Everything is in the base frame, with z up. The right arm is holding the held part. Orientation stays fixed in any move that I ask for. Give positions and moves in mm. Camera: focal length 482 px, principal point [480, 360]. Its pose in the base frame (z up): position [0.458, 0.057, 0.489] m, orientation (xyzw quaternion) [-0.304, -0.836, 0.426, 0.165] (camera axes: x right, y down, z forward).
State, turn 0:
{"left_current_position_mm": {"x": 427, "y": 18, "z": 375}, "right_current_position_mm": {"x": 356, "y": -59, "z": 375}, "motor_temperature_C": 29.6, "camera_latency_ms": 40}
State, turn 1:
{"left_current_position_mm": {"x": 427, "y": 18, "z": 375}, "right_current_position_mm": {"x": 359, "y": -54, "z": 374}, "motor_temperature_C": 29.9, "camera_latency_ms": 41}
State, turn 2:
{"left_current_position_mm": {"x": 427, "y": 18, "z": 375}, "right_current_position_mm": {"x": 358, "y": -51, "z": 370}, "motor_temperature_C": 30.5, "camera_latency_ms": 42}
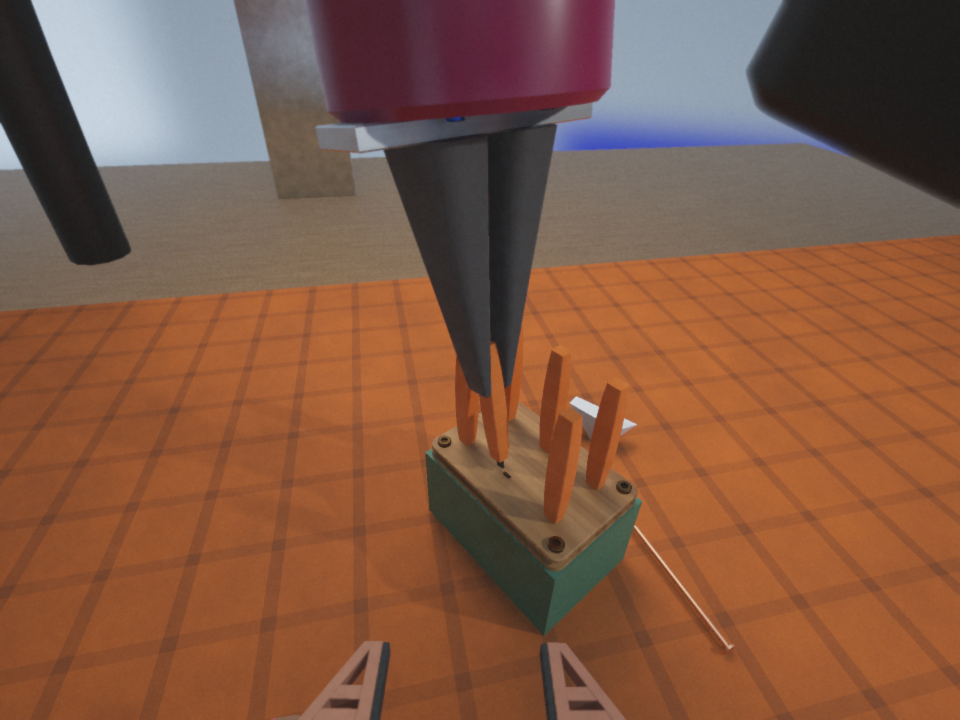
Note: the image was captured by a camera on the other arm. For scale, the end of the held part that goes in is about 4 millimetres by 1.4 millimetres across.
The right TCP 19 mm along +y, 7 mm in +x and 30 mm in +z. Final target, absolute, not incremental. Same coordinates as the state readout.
{"x": 365, "y": -32, "z": 400}
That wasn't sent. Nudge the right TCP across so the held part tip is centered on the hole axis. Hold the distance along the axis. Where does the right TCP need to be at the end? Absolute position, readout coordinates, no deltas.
{"x": 358, "y": -47, "z": 370}
